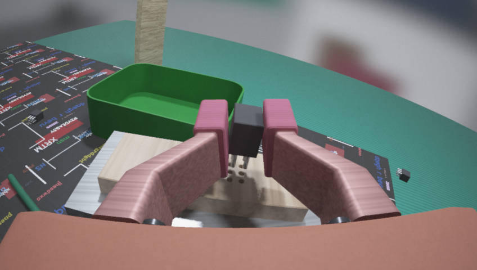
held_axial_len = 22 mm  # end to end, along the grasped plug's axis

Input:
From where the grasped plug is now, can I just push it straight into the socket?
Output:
Yes. It's lined up and straight, so push it straight in.
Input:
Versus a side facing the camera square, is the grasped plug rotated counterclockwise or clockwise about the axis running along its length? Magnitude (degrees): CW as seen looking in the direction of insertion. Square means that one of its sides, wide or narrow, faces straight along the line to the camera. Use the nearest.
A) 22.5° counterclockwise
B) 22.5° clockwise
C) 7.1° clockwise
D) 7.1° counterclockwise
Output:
D
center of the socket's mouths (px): x=235, y=172
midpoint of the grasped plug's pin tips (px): x=238, y=159
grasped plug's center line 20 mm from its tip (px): x=247, y=118
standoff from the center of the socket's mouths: 7.5 mm
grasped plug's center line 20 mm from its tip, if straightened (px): x=247, y=118
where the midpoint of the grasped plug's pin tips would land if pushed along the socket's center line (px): x=235, y=172
